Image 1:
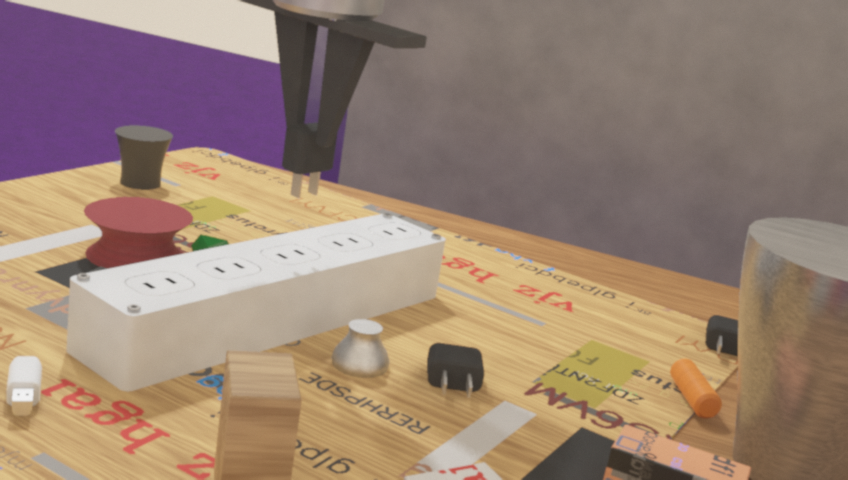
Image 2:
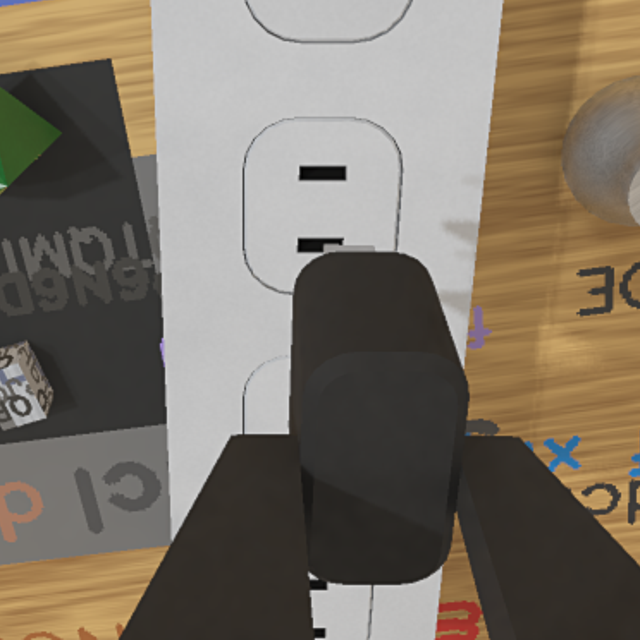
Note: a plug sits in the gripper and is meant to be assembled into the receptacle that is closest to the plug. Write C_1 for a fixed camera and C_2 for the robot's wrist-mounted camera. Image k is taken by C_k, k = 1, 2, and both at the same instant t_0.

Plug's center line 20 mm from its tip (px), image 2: (362, 378)
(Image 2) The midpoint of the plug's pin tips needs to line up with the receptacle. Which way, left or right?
Left
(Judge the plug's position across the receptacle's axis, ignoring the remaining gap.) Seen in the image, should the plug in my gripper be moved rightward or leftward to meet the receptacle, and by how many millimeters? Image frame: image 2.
Leftward, 1.4 mm
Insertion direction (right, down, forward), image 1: [-0.16, 0.93, 0.32]
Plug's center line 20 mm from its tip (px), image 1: (308, 160)
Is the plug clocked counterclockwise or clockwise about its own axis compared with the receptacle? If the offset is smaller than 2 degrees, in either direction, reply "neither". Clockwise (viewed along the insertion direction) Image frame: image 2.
neither
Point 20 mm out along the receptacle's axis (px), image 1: (294, 220)
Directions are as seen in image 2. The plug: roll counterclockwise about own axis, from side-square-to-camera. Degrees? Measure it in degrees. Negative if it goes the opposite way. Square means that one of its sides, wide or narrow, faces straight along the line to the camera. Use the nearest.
-12
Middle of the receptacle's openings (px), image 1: (290, 254)
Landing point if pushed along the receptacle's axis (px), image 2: (327, 189)
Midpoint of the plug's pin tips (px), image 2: (346, 292)
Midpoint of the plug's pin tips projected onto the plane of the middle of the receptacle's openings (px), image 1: (296, 253)
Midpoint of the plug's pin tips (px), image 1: (303, 195)
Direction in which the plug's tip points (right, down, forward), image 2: [-0.01, -0.43, 0.90]
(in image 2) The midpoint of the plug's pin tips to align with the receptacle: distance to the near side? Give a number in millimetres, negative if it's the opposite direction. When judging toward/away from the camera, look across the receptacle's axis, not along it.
-3.4
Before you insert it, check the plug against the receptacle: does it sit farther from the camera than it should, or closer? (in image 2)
Closer
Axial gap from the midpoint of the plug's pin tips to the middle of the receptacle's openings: 33.9 mm
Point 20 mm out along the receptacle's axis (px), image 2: (331, 267)
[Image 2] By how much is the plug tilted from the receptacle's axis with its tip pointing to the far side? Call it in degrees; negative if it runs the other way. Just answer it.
0
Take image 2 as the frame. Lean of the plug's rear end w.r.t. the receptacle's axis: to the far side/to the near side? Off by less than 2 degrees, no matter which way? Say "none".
none
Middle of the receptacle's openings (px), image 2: (321, 209)
